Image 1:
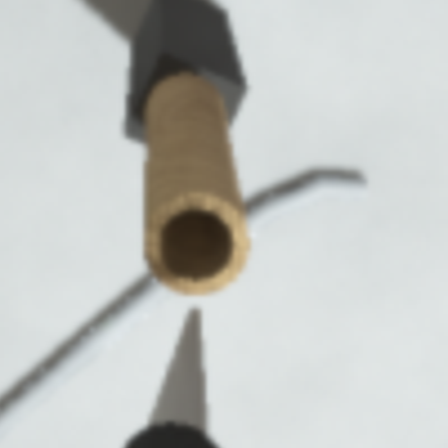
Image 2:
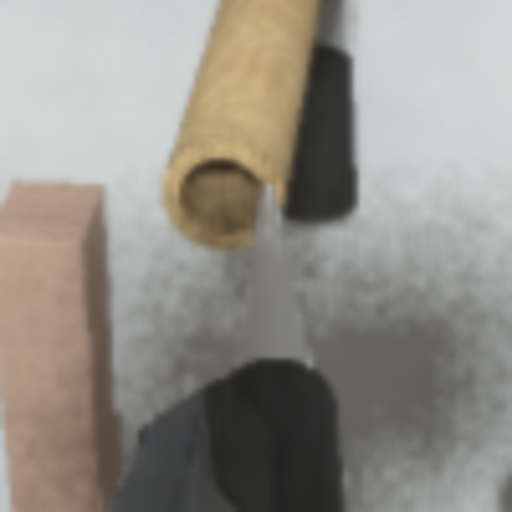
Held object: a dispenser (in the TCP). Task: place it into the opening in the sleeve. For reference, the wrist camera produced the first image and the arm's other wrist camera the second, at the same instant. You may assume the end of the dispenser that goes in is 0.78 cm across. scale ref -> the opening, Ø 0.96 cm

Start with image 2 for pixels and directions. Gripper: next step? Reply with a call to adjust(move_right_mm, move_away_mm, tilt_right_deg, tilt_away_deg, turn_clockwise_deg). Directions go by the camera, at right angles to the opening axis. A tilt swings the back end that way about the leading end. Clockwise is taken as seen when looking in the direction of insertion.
adjust(-4.8, 5.0, -6, 0, 0)
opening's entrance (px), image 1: (196, 245)
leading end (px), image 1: (194, 311)
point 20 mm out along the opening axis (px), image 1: (200, 296)
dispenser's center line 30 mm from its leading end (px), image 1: (179, 422)
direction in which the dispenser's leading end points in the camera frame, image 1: [0.06, -0.21, 0.98]
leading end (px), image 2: (268, 191)
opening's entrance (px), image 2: (222, 197)
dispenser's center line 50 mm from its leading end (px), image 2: (276, 473)
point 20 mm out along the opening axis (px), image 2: (200, 287)
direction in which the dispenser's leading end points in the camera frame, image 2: [-0.04, -0.32, 0.94]
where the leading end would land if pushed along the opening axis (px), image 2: (273, 167)
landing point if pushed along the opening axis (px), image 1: (193, 296)
